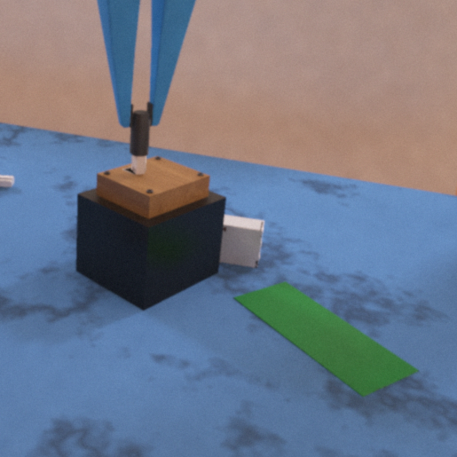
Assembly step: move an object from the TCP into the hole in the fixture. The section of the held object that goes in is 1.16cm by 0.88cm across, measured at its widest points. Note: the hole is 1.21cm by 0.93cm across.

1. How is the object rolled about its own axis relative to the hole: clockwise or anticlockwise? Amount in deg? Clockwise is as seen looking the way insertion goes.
Can't tell exactly from this view: somewhere between 33° clockwise and 2° clockwise. A closer look or another angle would help.
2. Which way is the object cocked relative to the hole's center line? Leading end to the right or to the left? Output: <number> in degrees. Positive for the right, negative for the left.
0
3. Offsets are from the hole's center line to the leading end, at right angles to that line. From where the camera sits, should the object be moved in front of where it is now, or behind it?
behind
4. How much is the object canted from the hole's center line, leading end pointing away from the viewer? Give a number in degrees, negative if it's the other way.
0
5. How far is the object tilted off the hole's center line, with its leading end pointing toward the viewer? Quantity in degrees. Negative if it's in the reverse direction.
0
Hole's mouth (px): (132, 170)
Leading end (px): (137, 171)
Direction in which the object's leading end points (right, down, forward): [-0.06, 0.93, 0.35]
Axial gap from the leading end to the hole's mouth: 1.5 mm
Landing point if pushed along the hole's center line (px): (137, 173)
